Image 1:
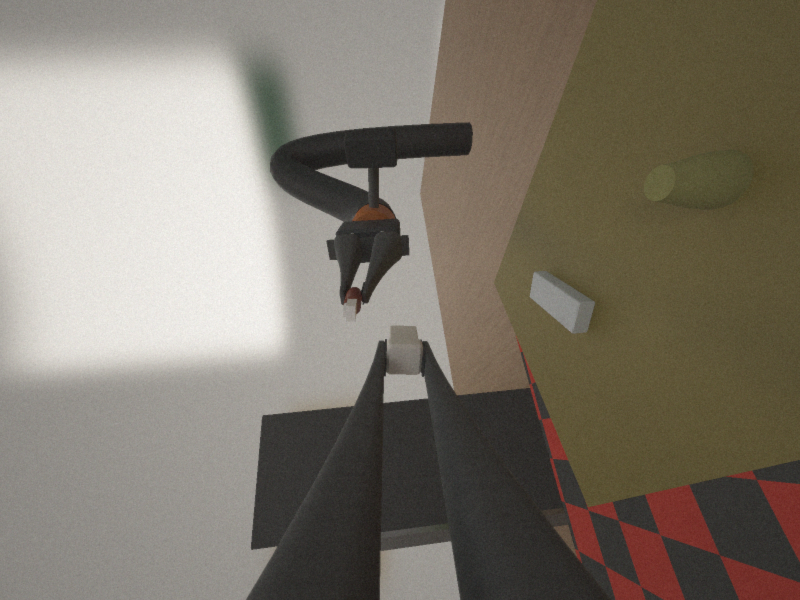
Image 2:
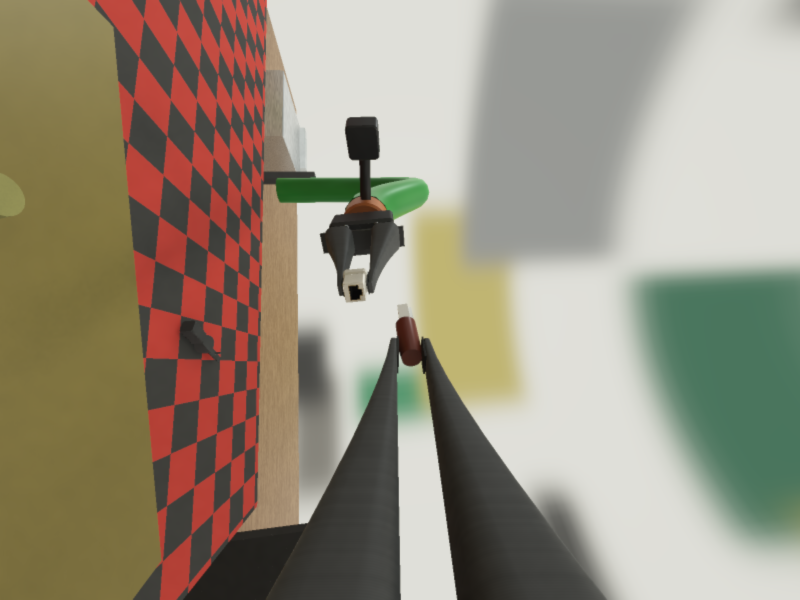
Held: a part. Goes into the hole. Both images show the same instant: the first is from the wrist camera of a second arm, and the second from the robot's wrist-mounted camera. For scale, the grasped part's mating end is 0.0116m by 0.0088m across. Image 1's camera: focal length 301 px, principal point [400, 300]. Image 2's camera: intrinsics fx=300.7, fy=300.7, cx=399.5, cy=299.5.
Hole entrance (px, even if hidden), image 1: [402, 337]
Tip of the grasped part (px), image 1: [350, 313]
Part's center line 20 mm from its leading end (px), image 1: [352, 303]
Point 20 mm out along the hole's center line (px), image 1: [401, 321]
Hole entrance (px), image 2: [354, 292]
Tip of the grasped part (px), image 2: [402, 311]
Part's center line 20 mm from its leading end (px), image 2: [406, 330]
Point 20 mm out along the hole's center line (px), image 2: [352, 306]
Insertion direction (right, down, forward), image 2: [-0.06, -0.48, 0.87]
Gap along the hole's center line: 31.2 mm
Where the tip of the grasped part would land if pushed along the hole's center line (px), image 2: [400, 289]
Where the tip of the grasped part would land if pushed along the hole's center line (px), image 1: [344, 337]

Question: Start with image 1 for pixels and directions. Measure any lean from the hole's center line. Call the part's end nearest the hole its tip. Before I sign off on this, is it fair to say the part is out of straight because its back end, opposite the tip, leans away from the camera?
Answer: Yes

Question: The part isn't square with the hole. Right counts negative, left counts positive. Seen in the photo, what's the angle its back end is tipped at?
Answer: 2°

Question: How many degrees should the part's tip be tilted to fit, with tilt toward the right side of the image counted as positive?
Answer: -2°

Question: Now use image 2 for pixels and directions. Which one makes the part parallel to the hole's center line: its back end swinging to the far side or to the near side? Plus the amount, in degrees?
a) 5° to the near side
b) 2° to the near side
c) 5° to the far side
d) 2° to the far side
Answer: a

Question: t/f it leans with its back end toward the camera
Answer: false

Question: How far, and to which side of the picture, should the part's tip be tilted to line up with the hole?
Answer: 3° to the right

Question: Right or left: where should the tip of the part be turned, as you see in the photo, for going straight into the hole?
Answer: right
